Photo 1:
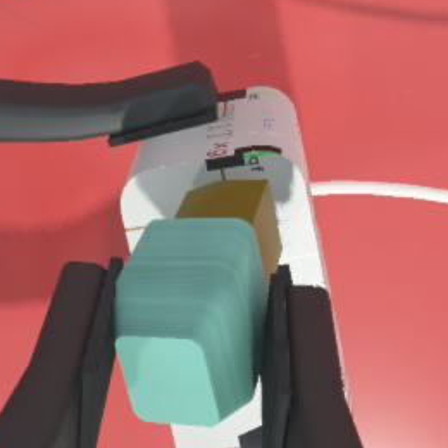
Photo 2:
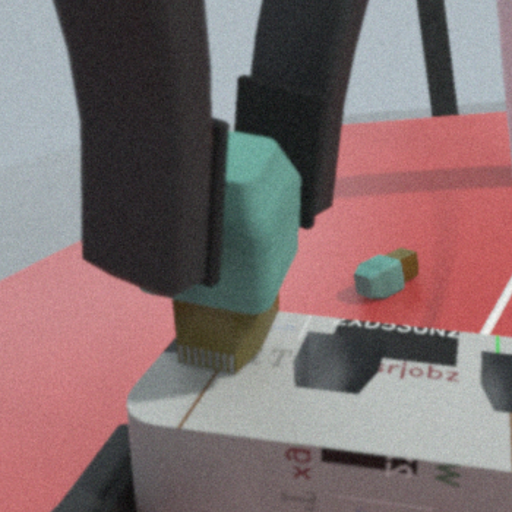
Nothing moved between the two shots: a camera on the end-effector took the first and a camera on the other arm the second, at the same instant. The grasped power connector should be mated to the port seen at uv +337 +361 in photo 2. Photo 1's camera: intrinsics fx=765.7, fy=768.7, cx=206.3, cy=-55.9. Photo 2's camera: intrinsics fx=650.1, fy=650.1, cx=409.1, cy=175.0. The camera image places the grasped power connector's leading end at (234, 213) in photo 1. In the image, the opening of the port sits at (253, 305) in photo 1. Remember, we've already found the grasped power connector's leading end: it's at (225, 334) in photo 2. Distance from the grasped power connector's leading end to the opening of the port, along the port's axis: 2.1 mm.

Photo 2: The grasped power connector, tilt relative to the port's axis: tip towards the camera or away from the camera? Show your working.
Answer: If it were straight, the grasped power connector would be seen about 58° from end-on
It's seen about 44° from end-on
Its rear end leans 58 - 44 = 14° towards the camera, so its tip points away from the camera
=> Away

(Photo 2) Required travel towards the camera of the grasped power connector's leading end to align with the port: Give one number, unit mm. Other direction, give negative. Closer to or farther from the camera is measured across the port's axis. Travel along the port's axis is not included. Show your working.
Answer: Photo 2: tip at (225, 334), port at (337, 361)
Photo 1: tip at (234, 213), port at (253, 305)
Let g be the gap along the axis, d the offset away from photo 2's camera, and s the offset to the right in photo 2
s ≈ -16.6 mm
In photo 2 it looks 4.0 mm out along the axis: 0.83 g + 0.56 d + 0.06 s = 4.0
In photo 1 it looks -3.2 mm across the axis (right is positive): 0.87 d + 0.49 s = -3.2
Solving: g = 2.2 mm, d = 5.7 mm
=> +5.7
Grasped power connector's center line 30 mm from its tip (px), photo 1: (173, 365)
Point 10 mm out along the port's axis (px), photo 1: (252, 347)
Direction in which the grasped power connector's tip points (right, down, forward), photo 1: [0.28, -0.29, 0.91]
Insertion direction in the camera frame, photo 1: [0.07, -0.17, 0.98]
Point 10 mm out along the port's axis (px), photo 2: (339, 302)
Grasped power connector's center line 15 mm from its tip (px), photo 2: (222, 259)
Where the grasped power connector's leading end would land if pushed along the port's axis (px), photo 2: (226, 346)
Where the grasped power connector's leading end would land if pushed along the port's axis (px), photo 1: (234, 206)

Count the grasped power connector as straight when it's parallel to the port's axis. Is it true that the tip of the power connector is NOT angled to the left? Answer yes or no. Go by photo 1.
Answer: yes

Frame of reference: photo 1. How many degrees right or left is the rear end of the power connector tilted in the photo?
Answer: 12° left.
